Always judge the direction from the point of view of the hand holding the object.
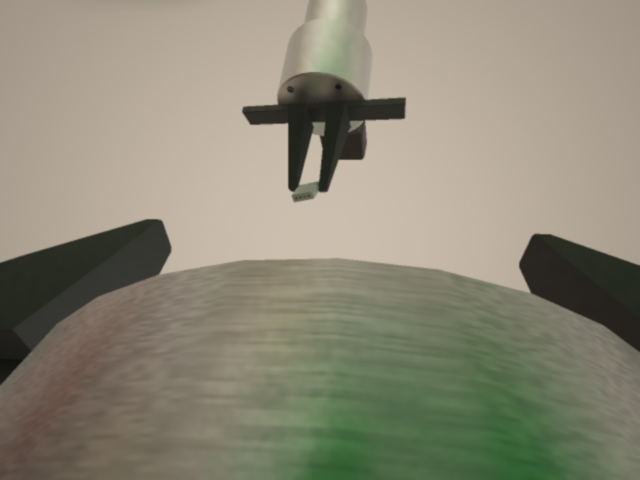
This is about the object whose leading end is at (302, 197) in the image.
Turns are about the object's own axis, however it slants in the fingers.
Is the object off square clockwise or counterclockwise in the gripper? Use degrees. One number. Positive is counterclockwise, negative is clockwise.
-12.5
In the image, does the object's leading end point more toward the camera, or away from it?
Toward
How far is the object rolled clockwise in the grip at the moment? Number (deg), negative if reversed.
12.5
